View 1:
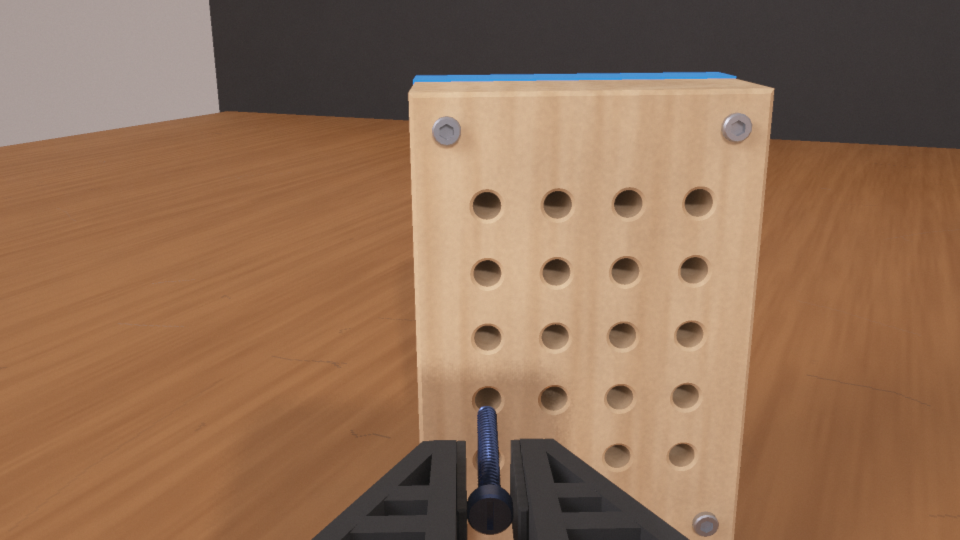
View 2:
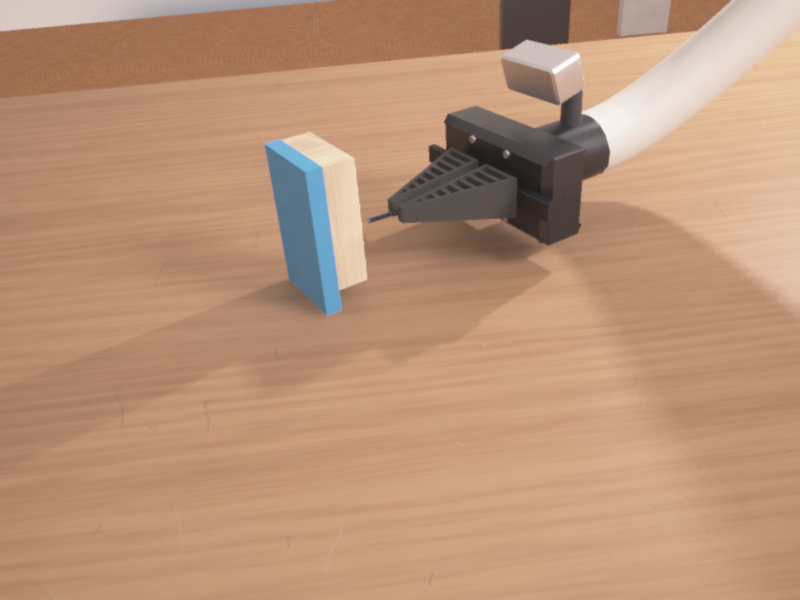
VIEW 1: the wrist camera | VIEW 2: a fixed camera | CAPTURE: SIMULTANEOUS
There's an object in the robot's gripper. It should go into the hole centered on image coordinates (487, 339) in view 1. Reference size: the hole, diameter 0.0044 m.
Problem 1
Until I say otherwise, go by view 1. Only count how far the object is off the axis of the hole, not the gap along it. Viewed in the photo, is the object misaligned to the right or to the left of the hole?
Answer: Left
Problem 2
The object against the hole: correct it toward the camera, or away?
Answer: toward the camera
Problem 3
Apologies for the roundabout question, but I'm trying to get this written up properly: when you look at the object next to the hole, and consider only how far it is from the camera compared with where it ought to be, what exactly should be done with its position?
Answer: Move it closer to the camera
